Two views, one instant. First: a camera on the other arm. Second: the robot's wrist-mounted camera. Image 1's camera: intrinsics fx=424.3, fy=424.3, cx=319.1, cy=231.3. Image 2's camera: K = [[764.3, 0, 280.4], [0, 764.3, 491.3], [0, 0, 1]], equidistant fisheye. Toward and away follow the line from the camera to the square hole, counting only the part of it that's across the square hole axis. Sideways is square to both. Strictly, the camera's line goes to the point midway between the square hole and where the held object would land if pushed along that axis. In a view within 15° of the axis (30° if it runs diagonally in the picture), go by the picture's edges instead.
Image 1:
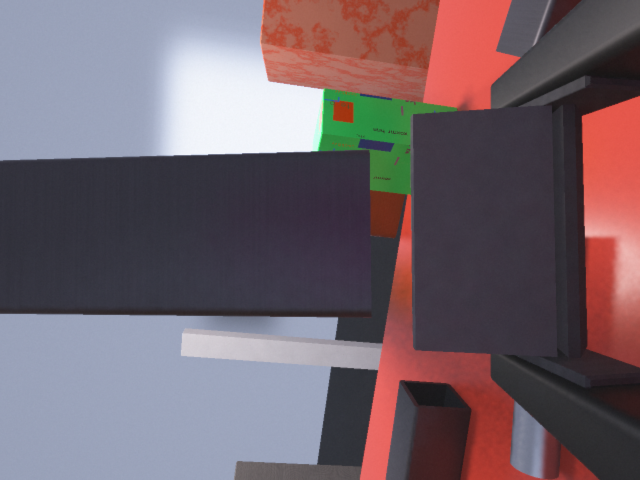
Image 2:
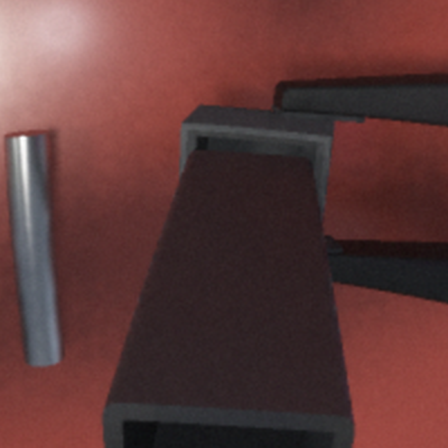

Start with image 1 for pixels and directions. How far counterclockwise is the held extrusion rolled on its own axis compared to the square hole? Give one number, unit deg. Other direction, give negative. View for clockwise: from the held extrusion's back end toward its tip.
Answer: 0
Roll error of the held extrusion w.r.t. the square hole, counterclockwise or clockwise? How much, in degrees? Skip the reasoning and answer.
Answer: 0 degrees
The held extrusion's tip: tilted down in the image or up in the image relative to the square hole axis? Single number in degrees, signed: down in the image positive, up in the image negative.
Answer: 0
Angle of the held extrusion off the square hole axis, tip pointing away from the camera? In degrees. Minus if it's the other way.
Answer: 6
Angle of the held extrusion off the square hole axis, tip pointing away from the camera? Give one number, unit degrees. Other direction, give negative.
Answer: 6
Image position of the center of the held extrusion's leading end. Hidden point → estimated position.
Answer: (369, 234)
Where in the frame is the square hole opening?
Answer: (411, 234)
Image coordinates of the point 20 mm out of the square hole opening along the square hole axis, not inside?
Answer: (315, 235)
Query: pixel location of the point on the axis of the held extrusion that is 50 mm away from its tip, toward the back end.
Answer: (140, 236)
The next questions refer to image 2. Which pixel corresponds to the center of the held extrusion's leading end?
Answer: (246, 210)
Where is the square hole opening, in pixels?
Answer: (250, 198)
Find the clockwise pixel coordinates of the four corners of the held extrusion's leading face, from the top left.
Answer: (188, 149), (313, 157), (301, 268), (184, 260)
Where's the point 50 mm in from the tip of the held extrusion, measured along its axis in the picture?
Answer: (239, 298)
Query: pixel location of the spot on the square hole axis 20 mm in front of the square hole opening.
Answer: (239, 225)
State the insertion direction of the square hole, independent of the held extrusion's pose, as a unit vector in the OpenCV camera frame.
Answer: [0.10, -0.64, 0.76]
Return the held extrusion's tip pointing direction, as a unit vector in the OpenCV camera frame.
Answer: [-0.01, -0.65, 0.76]
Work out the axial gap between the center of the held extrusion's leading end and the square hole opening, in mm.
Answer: 8.6 mm
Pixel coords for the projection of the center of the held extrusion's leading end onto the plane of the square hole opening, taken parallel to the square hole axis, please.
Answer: (251, 199)
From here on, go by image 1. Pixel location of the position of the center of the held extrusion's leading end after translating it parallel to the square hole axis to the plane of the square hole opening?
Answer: (411, 234)
